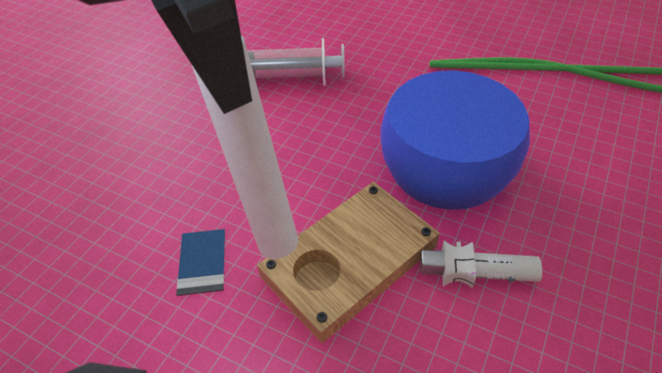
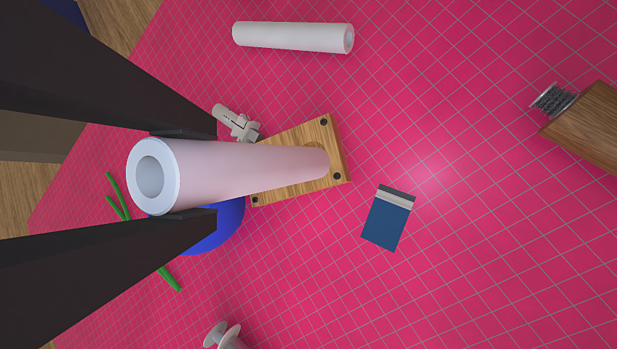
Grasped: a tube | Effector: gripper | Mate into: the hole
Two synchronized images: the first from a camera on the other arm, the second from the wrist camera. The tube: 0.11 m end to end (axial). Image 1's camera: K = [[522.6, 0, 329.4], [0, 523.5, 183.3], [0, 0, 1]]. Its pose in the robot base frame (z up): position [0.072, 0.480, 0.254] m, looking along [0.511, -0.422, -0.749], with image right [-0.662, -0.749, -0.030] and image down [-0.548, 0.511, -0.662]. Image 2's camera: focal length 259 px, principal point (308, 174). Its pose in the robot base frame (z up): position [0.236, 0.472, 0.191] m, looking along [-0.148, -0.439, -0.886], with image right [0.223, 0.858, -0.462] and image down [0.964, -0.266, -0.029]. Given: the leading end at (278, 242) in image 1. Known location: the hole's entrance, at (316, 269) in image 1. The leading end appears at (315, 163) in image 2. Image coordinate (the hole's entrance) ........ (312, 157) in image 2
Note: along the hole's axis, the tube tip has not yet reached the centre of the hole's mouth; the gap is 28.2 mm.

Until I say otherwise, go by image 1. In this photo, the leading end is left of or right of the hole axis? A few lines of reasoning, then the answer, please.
Leading end at (278, 242), hole at (316, 269)
Gap along the axis ≈ 28.2 mm
Pushed straight in, it lands at (283, 272)
Its miss has a component of 33.3 px left
Scale that way ≈ 1.87 px/mm
Offset = 33.3 / 1.87 = 17.8 mm
Answer: Left
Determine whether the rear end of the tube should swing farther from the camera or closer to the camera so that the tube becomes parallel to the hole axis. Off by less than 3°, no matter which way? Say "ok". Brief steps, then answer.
If it were straight, the tube would be seen about 36° from end-on
It's seen about 41° from end-on
Its rear end leans 41 - 36 = 5° farther from the camera, so its leading end points closer to the camera
Answer: Closer
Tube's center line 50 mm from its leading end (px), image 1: (255, 169)
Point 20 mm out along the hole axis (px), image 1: (314, 248)
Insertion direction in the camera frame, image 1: [0.03, 0.66, 0.75]
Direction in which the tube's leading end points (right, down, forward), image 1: [0.13, 0.70, 0.70]
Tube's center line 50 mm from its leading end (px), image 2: (274, 166)
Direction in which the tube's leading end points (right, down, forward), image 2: [0.41, -0.07, 0.91]
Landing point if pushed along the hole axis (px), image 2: (332, 165)
